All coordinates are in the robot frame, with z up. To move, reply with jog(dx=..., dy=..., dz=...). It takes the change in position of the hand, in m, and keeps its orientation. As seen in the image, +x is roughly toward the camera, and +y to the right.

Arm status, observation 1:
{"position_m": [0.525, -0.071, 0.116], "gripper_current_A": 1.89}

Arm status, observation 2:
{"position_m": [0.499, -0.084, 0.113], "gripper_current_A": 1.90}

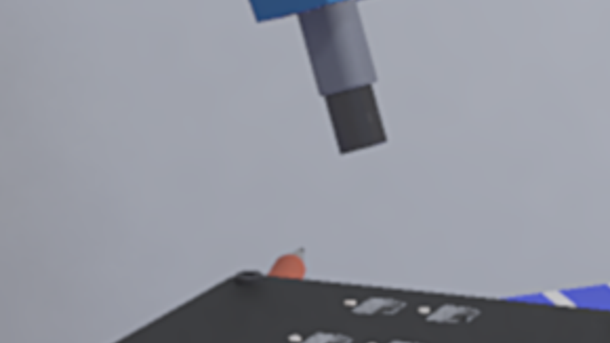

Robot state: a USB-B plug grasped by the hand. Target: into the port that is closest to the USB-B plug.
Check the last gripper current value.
1.90 A

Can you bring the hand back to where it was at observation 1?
jog(dx=0.026, dy=0.013, dz=0.003)
